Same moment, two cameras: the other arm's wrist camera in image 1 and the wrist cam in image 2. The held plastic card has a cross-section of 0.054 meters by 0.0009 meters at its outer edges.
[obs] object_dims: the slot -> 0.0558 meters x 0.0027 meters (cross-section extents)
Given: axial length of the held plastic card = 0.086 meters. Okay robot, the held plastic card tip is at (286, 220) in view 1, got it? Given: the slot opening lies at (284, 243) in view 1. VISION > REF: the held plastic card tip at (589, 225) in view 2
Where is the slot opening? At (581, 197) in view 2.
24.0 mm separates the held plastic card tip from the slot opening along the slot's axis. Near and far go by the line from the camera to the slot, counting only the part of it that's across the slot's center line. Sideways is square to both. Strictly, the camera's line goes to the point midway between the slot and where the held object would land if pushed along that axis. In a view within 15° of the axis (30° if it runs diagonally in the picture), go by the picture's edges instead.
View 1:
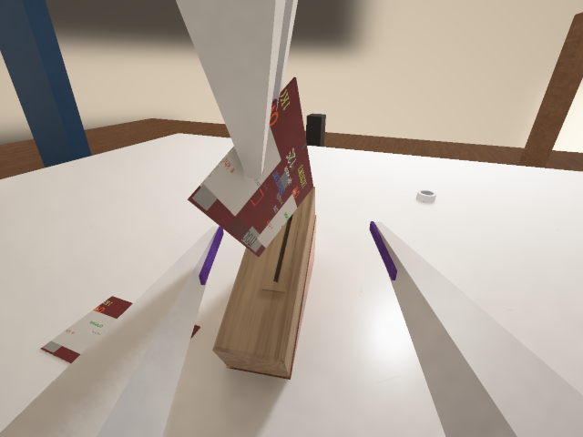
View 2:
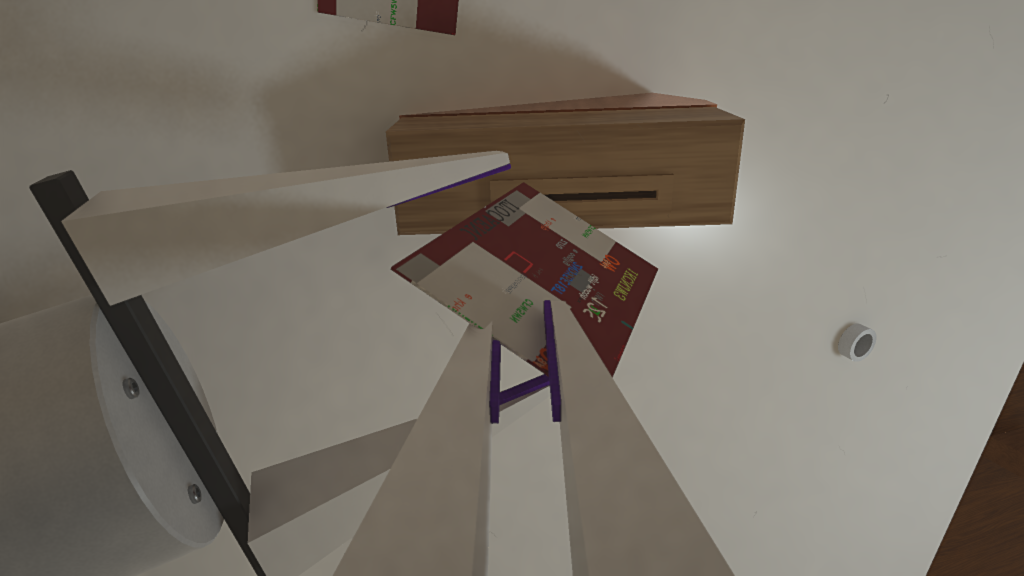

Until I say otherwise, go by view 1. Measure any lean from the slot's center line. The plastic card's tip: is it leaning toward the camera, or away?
away
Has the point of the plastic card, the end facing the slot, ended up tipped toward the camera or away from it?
Away from it
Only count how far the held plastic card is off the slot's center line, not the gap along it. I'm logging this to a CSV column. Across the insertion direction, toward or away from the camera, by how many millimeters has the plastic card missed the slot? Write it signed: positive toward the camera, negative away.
0.8
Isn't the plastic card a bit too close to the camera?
Yes
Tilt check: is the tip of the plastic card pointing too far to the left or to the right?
right
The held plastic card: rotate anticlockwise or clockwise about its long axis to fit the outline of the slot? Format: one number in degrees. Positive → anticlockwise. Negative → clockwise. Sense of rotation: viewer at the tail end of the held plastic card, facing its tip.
+29.5
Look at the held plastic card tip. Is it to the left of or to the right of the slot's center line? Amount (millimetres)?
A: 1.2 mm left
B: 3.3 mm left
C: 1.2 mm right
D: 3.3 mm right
D
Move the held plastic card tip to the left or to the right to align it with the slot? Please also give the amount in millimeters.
left, 3.3 mm
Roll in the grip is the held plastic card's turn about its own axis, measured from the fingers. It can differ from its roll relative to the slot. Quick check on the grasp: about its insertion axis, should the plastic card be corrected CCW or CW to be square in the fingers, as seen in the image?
CCW
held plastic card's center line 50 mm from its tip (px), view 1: (268, 184)
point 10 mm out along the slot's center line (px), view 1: (282, 234)
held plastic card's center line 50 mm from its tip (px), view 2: (544, 277)
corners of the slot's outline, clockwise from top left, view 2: (506, 196), (657, 191), (656, 198), (506, 203)
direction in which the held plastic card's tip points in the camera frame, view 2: [0.35, -0.37, 0.86]
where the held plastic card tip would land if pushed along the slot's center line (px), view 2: (581, 205)
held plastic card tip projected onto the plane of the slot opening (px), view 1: (289, 243)
